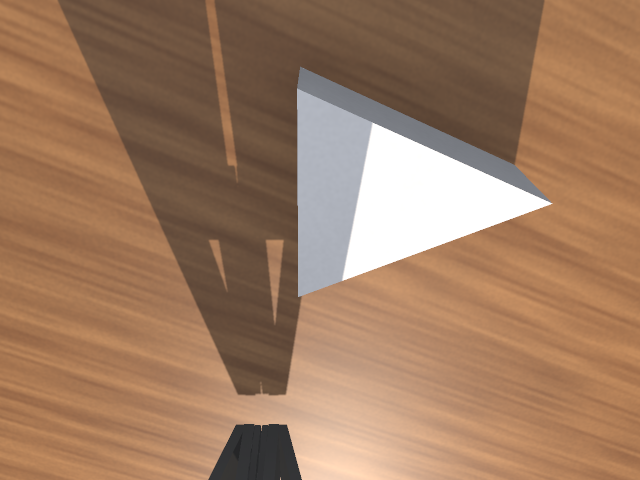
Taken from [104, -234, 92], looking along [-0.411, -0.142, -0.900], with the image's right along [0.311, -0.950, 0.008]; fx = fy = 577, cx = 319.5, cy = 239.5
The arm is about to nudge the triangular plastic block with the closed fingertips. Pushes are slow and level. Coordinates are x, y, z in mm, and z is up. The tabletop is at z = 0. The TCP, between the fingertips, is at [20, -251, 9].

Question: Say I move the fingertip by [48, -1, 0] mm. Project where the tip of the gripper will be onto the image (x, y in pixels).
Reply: [352, 233]

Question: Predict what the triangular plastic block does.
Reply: It slides, and turns clockwise by about 25° (seen from above).
